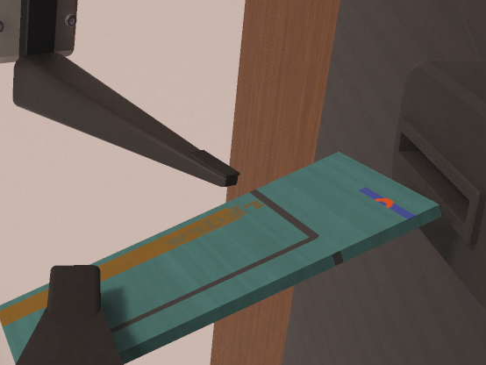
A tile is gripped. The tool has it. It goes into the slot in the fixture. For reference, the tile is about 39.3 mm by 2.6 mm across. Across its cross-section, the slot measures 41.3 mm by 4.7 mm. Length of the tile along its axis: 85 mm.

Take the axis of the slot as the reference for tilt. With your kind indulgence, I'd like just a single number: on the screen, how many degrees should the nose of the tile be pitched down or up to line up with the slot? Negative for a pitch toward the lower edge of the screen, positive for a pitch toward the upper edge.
-23°
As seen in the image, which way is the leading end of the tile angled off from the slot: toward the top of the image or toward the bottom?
top
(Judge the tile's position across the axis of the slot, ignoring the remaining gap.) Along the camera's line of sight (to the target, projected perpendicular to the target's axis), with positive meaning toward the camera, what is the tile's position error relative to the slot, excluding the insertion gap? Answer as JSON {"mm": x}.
{"mm": -2.6}
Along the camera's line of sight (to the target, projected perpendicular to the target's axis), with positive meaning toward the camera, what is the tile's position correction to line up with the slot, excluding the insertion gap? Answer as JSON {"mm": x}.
{"mm": 2.6}
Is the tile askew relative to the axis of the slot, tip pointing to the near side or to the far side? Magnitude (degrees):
7° to the far side
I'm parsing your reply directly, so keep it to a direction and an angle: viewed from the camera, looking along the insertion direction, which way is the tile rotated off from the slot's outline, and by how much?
counterclockwise 2°
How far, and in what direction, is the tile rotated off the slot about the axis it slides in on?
2 degrees counterclockwise
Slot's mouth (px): [429, 173]
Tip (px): [386, 180]
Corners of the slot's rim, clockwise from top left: [400, 131], [468, 201], [464, 224], [397, 151]
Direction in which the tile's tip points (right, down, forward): [0.91, -0.41, 0.08]
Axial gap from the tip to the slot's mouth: 7.9 mm
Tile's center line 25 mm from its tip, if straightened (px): [266, 181]
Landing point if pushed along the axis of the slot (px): [424, 180]
